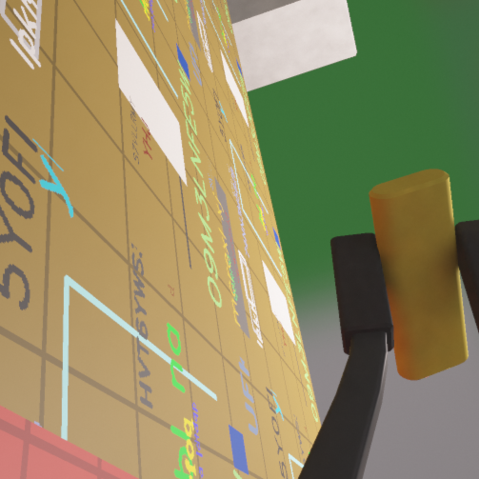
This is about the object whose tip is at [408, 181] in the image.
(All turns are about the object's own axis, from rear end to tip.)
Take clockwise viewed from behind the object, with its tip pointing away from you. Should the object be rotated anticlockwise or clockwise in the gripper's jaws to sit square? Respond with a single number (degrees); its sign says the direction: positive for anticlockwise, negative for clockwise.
19
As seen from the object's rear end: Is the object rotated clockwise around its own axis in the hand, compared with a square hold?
Yes
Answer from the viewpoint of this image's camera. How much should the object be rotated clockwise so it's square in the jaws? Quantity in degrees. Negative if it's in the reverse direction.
19
